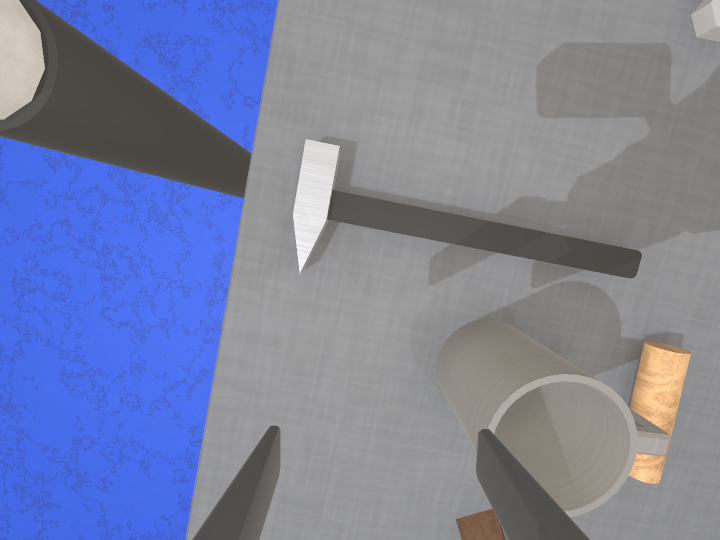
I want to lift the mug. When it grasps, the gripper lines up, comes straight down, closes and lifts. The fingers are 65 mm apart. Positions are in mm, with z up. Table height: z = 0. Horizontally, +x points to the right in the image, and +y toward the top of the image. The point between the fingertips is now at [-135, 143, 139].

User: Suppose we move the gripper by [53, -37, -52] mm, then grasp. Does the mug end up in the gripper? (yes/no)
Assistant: yes

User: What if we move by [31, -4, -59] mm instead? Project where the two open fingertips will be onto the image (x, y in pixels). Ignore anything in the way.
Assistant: [368, 382] and [499, 384]

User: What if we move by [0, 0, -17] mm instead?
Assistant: [289, 421] and [462, 424]
